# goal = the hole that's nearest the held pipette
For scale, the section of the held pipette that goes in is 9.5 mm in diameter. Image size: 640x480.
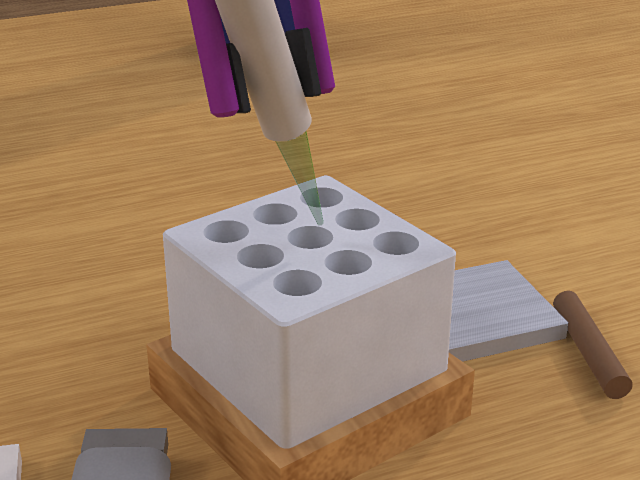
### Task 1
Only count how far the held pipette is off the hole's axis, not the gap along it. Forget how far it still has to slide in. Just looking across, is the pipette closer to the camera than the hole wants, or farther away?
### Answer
closer
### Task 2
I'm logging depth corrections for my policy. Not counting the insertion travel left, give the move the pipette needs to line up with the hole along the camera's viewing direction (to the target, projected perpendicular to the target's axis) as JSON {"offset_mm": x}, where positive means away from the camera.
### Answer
{"offset_mm": 4}
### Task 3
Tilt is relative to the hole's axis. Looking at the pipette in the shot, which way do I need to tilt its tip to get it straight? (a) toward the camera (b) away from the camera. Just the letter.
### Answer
a
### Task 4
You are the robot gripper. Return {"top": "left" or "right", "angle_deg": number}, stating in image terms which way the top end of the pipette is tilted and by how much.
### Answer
{"top": "left", "angle_deg": 14.5}
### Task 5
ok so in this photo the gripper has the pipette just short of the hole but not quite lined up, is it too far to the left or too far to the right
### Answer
too far to the right
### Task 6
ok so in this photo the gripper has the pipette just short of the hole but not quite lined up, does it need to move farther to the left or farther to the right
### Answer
farther to the left
